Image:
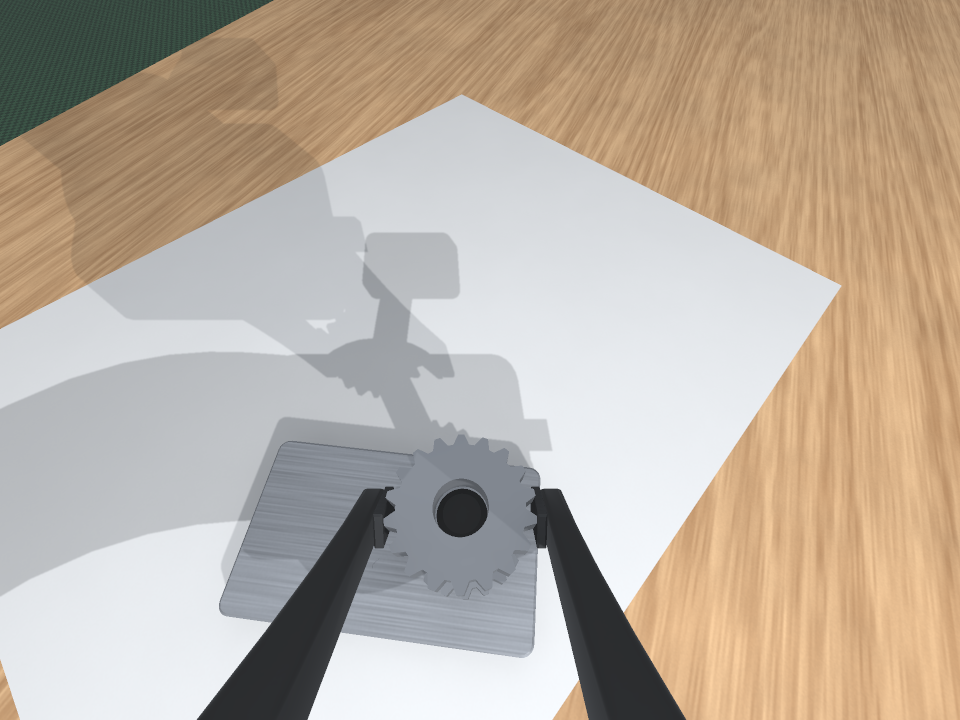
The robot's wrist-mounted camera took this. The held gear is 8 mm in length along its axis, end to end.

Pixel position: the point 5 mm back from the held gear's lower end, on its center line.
[461, 509]
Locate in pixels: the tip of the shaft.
[461, 513]
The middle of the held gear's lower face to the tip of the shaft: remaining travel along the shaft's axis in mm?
Can't tell exactly when looking along the axis: about 0 to 3 mm. A side view would settle it.
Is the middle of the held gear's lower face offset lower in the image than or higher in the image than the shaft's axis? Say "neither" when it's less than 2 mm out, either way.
neither
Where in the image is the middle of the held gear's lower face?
[461, 513]
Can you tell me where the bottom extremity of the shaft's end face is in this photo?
[461, 533]
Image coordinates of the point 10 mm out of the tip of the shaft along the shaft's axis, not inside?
[460, 504]
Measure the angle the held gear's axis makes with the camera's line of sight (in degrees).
11
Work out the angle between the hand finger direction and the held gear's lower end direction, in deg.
43
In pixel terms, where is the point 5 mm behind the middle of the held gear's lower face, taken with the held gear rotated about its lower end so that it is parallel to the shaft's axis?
[460, 509]
